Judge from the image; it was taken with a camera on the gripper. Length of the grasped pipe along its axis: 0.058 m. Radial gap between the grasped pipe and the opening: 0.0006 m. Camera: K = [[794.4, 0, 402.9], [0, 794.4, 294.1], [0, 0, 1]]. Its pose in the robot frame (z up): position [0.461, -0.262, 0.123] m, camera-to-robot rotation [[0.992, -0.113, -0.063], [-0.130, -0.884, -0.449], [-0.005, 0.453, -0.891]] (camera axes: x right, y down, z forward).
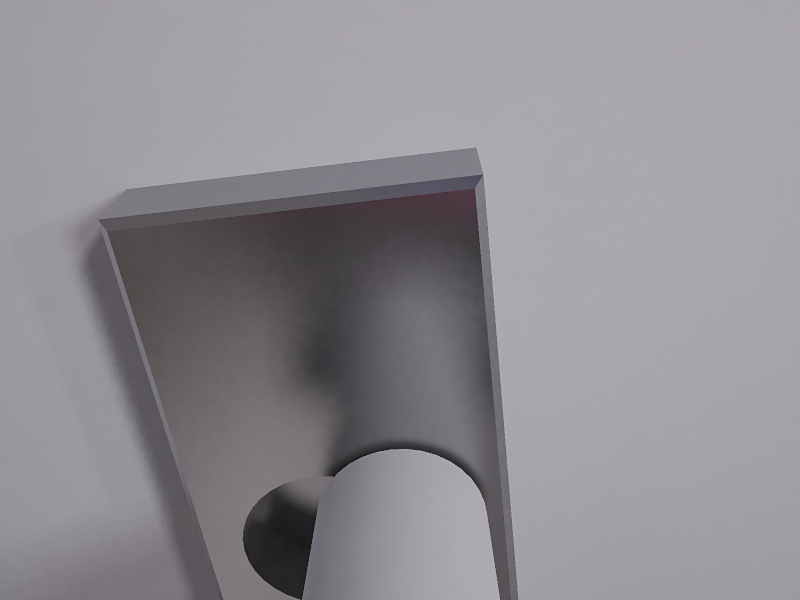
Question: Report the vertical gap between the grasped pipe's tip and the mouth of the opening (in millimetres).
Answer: 2.7 mm
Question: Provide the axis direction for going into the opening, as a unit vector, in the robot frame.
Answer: [0.00, 0.00, -1.00]
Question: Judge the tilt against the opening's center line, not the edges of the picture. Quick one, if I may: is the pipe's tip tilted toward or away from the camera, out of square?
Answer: Away
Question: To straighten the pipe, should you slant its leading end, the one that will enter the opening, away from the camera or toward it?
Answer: toward
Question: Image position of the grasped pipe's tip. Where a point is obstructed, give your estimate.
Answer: (401, 522)
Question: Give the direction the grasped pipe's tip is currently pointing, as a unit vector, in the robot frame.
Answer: [-0.01, -0.10, -0.99]
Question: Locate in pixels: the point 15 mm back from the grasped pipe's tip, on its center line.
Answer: (401, 582)
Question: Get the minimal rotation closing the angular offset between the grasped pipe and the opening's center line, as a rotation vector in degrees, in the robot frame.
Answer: [6, -1, 0]
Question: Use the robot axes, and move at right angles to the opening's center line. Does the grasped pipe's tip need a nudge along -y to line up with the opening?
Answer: yes
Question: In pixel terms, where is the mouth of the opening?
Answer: (328, 543)
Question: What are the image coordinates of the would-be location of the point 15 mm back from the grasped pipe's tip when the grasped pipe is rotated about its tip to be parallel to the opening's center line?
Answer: (401, 590)
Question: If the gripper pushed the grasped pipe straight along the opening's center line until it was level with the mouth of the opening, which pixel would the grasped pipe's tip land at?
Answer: (402, 511)
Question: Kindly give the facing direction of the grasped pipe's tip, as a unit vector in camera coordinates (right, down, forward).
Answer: [0.00, -0.36, 0.93]
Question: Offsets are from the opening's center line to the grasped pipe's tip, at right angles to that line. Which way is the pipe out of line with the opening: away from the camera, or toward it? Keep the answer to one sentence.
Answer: It is out of line toward the camera.
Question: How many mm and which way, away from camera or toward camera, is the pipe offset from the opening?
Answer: 8.5 mm toward the camera.
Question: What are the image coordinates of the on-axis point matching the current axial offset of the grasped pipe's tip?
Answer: (326, 554)
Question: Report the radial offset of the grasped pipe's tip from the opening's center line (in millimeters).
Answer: 15.4 mm
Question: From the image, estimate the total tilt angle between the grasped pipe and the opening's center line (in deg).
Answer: 6 degrees
